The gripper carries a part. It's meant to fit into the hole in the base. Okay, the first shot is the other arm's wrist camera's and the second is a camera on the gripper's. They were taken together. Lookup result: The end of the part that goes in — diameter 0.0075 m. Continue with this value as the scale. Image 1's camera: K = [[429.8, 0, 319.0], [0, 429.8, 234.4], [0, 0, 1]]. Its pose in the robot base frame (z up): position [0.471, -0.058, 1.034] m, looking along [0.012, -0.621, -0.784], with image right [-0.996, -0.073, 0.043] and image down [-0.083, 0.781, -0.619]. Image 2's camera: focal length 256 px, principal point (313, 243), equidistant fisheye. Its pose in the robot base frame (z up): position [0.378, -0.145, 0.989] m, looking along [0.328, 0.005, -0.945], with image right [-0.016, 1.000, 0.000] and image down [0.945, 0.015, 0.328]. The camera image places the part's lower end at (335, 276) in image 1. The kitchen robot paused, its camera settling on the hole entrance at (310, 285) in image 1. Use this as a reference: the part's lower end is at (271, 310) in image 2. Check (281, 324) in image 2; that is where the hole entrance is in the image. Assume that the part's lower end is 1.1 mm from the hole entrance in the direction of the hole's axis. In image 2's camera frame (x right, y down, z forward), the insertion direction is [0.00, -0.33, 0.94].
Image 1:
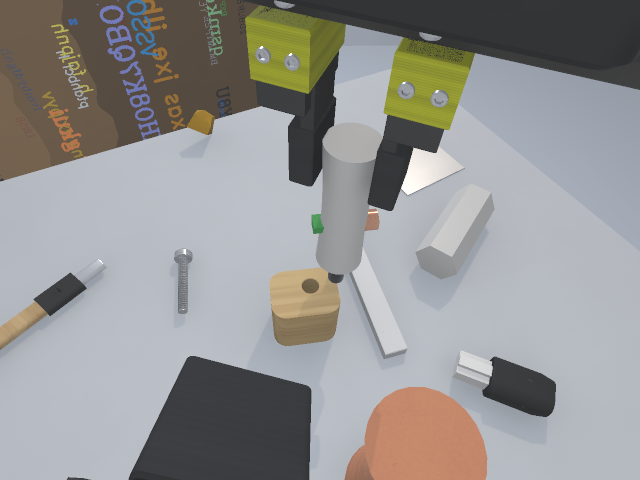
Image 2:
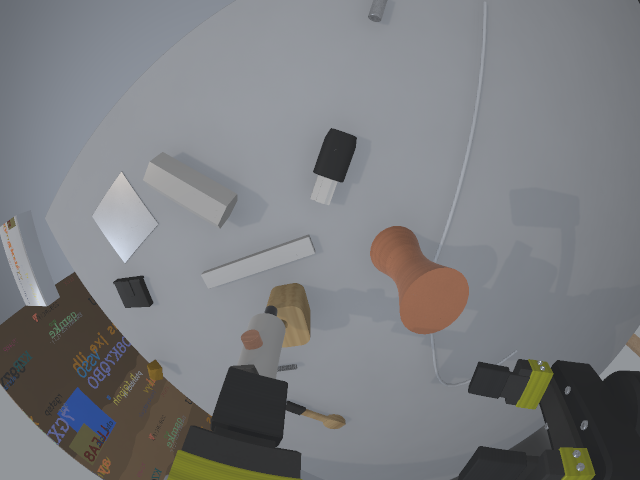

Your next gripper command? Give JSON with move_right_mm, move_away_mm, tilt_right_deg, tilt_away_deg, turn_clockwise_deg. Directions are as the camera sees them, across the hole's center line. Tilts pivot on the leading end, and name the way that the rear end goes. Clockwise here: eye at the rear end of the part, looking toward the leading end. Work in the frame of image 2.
{"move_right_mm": 7.7, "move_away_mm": 10.0, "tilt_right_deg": 0, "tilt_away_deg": 0, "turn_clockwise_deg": 0}
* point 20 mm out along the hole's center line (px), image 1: (311, 261)
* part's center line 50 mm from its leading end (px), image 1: (345, 205)
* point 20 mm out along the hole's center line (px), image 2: (277, 346)
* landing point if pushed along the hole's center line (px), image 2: (271, 309)
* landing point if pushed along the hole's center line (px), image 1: (335, 278)
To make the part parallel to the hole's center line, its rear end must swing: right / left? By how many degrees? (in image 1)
0.0 degrees
